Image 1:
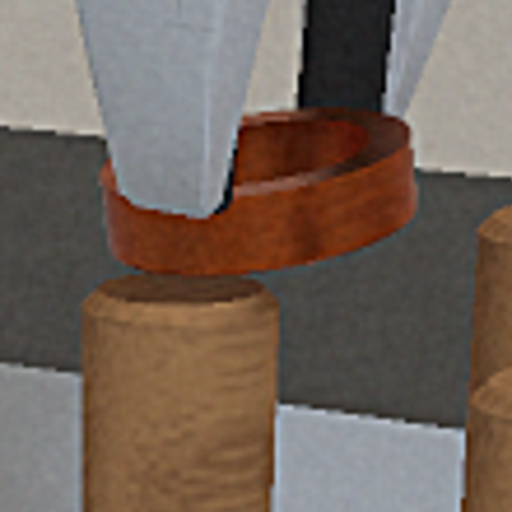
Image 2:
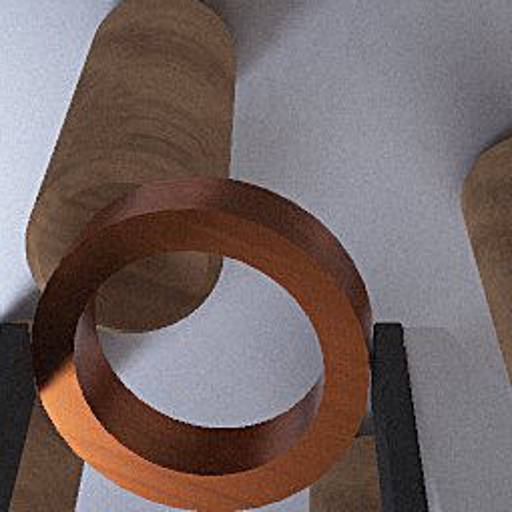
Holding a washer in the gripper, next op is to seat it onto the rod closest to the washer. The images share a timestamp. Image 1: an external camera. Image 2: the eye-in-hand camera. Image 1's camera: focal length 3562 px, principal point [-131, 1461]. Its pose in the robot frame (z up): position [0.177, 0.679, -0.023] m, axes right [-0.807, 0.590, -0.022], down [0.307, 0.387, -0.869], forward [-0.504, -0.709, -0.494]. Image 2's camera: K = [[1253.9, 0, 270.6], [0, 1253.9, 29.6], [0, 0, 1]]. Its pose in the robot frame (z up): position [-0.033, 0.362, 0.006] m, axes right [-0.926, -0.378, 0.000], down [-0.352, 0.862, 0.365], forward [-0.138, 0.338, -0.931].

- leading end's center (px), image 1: [262, 228]
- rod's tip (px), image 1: [181, 287]
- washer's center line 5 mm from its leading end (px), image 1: [257, 173]
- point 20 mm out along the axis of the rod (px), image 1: [185, 55]
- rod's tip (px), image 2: [122, 257]
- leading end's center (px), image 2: [211, 324]
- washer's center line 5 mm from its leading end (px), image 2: [201, 354]
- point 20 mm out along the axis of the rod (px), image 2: [93, 400]
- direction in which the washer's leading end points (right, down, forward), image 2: [0.13, -0.29, 0.95]
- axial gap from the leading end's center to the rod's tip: 4.2 mm
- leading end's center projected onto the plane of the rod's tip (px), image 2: [214, 297]
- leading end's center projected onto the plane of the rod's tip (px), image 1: [260, 275]
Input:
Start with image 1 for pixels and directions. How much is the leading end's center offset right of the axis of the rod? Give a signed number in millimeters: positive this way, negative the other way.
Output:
7.3
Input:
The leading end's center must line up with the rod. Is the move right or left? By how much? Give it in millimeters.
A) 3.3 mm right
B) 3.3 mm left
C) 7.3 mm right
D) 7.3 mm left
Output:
D
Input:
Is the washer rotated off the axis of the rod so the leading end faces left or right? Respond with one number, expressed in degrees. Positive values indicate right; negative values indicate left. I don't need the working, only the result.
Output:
7
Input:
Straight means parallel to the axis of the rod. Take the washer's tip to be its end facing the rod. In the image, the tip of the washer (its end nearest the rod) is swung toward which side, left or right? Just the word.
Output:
right
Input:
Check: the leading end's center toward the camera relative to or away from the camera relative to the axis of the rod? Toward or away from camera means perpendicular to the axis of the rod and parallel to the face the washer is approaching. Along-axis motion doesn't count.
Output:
away
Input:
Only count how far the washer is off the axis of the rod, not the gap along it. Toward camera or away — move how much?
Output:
5.4 mm toward the camera.
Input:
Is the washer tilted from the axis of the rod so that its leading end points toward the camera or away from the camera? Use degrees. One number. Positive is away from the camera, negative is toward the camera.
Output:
5
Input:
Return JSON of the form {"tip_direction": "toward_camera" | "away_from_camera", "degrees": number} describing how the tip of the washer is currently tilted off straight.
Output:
{"tip_direction": "away_from_camera", "degrees": 5}
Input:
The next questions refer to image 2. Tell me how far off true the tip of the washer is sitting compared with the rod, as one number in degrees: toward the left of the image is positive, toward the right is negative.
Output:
-8°
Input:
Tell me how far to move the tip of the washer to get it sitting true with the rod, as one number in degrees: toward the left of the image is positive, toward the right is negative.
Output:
8°
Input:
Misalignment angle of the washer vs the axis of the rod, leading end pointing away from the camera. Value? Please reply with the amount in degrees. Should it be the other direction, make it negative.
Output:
3
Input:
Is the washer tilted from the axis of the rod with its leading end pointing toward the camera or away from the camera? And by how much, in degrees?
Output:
3 deg away
